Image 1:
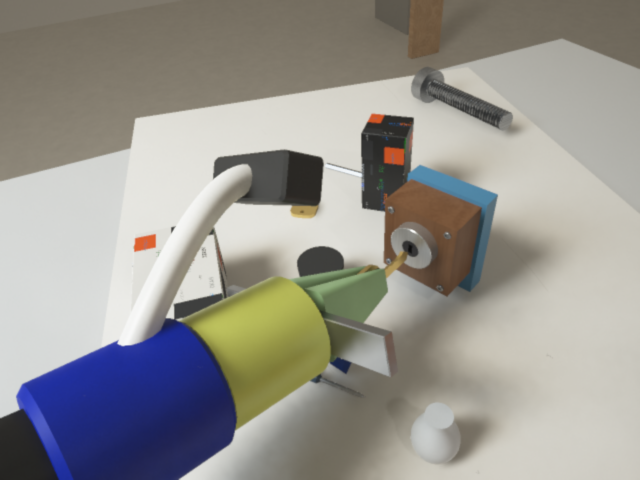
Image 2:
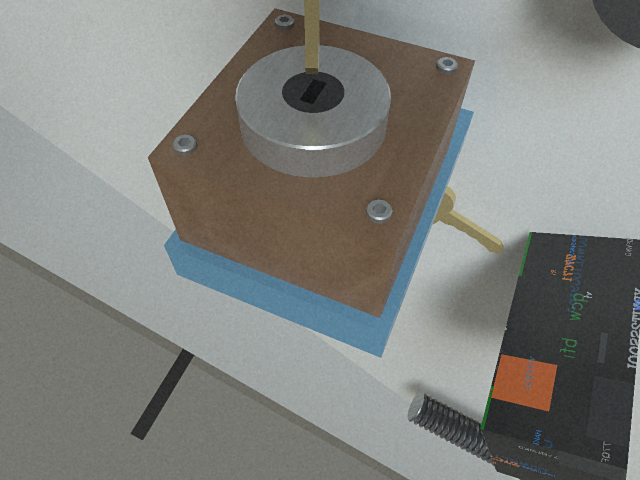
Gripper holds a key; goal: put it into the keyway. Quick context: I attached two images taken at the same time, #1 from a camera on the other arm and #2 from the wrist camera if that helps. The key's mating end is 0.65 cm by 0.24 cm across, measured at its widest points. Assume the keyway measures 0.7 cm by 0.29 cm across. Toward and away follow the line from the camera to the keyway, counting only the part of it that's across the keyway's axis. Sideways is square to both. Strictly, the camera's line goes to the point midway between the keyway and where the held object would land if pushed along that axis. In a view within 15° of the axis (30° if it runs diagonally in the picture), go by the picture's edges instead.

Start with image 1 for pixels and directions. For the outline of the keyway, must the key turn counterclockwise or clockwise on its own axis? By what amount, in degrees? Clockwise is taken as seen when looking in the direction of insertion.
Clockwise, 22 degrees
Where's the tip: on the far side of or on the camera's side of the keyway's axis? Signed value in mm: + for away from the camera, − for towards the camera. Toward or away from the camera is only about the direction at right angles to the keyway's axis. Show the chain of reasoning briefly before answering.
Image 1: tip at (406, 253), keyway at (410, 248)
Image 2: tip at (312, 70), keyway at (313, 91)
Let g be the gap along the axis, d the offset away from image 1's camera, and s the offset downward in image 1
s ≈ 0.1 mm
In image 1 it looks 3.7 mm out along the axis: 0.77 g + 0.63 d = 3.7
In image 2 it looks -0.1 mm across the axis (right is positive): 0.81 d - 0.58 s = -0.1
Solving: g = 4.8 mm, d = -0.1 mm
So: -0.1
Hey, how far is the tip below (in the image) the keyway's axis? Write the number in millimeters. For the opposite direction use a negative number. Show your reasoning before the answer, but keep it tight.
Tip at (406, 253), keyway at (410, 248)
Gap along the axis ≈ 4.9 mm
Pushed straight in, it lands at (410, 248)
Its miss has a component of 0.2 px down in the image
Scale that way ≈ 1.57 px/mm
Offset = 0.2 / 1.57 = 0.1 mm
So: +0.1
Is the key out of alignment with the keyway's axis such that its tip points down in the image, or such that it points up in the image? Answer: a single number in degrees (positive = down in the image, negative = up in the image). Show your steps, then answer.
Tip at (406, 253)
20 mm back along its center line: (387, 270)
If it were straight, that would be at (387, 270)
The difference has a component of 0.0 px up in the image
At about 1.64 px/mm, that's 0.0 / 1.64 = 0.0 mm
Its rear end leans asin(0.0 / 20) = 0° that way
So: 0
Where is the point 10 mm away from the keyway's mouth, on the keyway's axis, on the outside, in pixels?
(401, 257)
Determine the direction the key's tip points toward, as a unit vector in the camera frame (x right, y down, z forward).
[0.67, -0.52, 0.53]
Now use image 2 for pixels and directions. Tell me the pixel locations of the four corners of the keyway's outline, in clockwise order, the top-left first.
(313, 79), (326, 83), (312, 104), (299, 100)
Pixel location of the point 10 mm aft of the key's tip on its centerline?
(312, 23)
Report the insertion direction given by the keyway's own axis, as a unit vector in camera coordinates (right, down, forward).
[-0.01, 0.56, 0.83]
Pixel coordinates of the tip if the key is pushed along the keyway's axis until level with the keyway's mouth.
(312, 91)
